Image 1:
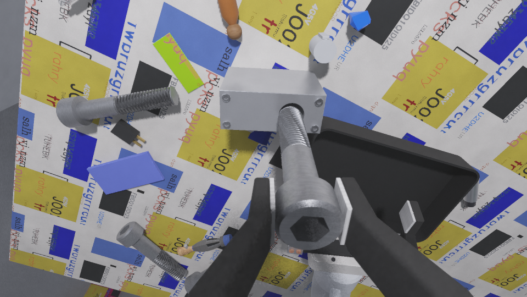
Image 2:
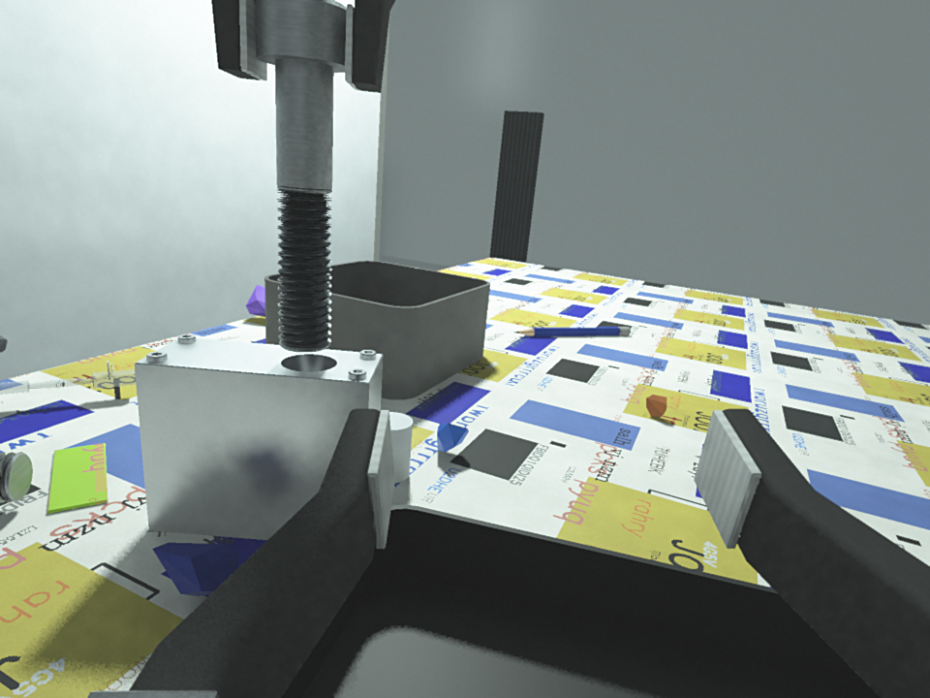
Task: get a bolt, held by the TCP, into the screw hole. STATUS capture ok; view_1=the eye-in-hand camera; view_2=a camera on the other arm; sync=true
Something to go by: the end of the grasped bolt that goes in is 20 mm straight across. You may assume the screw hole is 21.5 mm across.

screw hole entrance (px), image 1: [291, 115]
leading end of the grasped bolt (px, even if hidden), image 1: [289, 117]
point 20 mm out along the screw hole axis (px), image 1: [293, 125]
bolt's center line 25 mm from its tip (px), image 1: [292, 131]
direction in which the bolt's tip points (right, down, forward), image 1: [0.01, -0.51, 0.86]
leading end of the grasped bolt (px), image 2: [304, 345]
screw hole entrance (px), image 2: [309, 362]
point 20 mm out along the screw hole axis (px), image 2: [309, 313]
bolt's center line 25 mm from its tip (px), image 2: [304, 282]
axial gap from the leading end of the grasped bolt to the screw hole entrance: 6.7 mm
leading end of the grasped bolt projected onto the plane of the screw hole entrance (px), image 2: [304, 361]
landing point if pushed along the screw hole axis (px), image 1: [289, 114]
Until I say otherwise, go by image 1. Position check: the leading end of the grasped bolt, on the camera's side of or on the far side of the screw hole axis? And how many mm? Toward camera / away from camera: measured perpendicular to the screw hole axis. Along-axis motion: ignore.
1.4 mm to the camera's side
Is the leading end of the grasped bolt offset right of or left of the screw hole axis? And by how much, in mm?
1.7 mm left
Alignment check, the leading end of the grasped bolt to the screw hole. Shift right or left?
right
